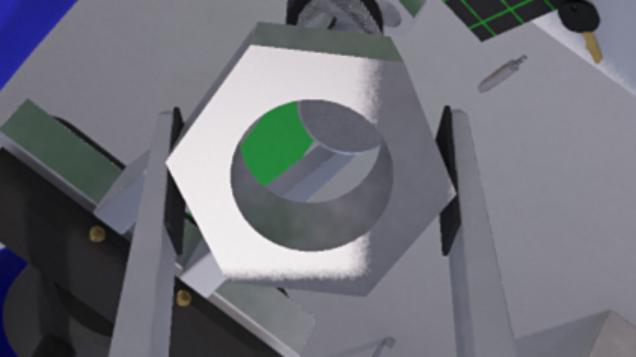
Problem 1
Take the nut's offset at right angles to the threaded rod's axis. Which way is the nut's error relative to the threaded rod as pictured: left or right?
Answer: Left

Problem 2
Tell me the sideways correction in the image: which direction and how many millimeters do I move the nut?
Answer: Right, 9.2 mm

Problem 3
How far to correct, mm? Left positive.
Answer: -9.2 mm
